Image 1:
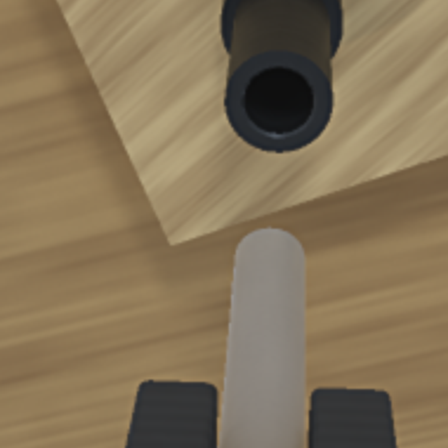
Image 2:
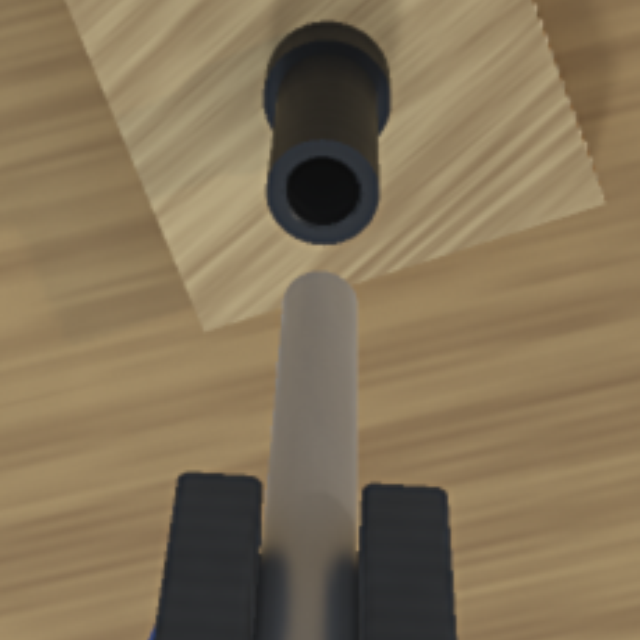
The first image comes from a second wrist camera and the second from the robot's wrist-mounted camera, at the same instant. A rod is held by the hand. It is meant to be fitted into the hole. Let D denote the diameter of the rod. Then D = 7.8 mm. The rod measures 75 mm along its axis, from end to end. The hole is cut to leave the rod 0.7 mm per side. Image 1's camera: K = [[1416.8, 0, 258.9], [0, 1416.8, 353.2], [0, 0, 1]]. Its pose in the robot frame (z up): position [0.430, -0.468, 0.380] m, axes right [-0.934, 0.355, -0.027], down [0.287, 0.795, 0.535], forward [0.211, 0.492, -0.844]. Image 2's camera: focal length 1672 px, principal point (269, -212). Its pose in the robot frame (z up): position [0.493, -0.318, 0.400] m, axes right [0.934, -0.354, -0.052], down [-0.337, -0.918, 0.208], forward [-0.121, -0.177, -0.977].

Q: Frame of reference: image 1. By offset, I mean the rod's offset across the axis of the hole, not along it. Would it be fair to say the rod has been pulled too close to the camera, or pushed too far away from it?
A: pushed
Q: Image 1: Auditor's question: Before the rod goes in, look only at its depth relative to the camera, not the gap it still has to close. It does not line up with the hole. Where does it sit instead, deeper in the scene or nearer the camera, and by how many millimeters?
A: Deeper in the scene, 4.2 mm
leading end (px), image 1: (269, 259)
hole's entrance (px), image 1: (278, 102)
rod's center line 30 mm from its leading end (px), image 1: (263, 414)
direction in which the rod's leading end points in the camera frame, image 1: [0.03, -0.53, 0.84]
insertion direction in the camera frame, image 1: [0.03, -0.53, 0.84]
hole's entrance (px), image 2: (322, 193)
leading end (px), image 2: (320, 305)
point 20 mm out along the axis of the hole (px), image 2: (319, 271)
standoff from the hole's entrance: 34.9 mm
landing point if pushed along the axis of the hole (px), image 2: (326, 161)
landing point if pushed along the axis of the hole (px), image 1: (275, 132)
